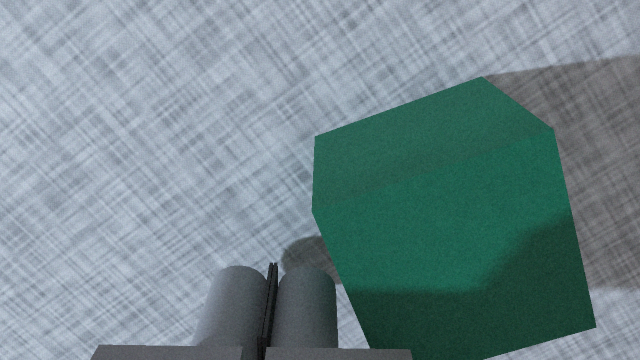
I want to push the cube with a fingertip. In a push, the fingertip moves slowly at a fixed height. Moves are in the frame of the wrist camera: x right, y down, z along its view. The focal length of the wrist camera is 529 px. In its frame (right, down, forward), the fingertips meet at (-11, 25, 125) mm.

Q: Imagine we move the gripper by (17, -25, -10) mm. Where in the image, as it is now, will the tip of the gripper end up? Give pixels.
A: (348, 182)

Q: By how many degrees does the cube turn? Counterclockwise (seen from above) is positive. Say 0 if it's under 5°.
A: -18
